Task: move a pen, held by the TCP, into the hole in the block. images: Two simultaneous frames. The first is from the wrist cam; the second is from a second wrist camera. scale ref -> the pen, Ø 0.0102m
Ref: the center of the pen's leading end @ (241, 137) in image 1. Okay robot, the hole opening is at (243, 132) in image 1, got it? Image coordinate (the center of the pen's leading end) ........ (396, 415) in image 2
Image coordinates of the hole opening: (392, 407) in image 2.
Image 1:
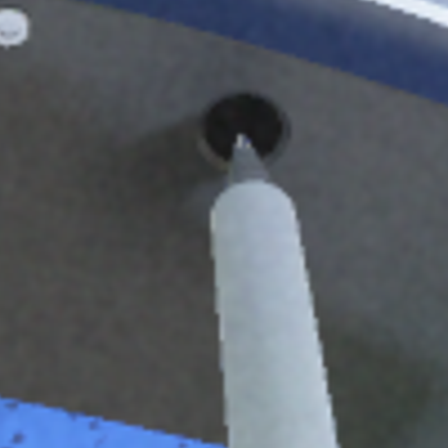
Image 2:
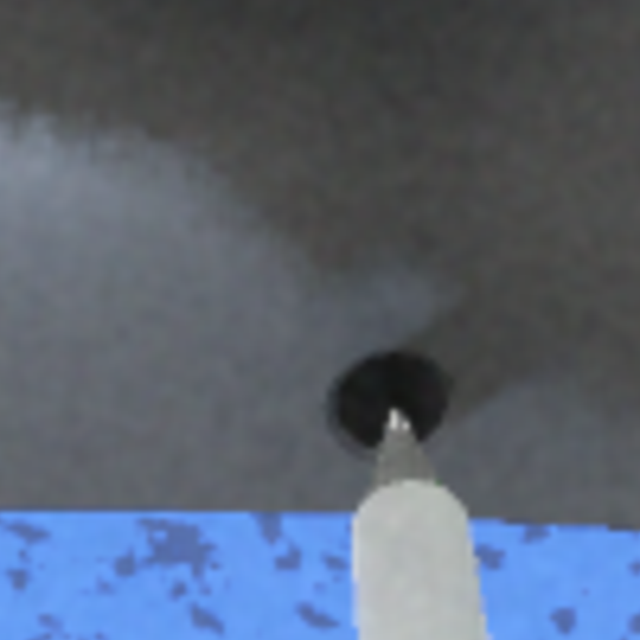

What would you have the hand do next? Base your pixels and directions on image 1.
It's lined up and straight, so guide it straight in.
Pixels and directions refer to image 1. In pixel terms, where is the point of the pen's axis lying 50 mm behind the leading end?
(269, 339)
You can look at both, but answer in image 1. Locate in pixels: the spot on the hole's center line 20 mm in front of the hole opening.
(248, 198)
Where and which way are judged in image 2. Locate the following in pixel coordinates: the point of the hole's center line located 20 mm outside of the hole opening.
(409, 505)
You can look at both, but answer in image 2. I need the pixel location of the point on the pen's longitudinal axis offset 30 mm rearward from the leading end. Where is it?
(415, 572)
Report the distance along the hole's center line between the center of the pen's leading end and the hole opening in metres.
0.002 m
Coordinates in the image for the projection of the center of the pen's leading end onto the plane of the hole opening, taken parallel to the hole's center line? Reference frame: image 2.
(394, 407)
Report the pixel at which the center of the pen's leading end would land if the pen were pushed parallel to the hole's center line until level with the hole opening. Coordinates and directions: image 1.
(241, 132)
